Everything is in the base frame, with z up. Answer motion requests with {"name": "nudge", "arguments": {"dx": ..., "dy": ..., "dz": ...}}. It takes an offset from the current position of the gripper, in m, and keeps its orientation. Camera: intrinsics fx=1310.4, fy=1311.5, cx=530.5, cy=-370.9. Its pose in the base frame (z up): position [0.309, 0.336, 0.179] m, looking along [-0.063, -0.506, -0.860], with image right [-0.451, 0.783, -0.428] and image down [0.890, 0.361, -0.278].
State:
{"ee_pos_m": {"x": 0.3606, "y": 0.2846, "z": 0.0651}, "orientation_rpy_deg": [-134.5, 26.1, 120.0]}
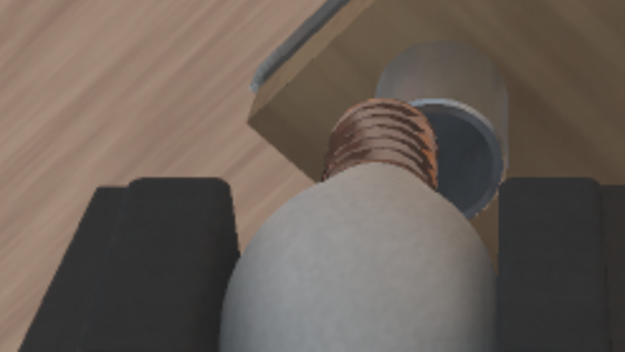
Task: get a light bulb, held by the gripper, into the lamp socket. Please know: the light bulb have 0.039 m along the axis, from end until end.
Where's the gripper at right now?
{"x": 0.3606, "y": 0.2846, "z": 0.0651}
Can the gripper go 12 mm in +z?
{"name": "nudge", "arguments": {"dx": 0.0000, "dy": 0.0000, "dz": 0.0120}}
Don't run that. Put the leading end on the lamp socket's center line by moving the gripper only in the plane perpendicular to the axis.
{"name": "nudge", "arguments": {"dx": 0.0005, "dy": 0.0050, "dz": -0.0038}}
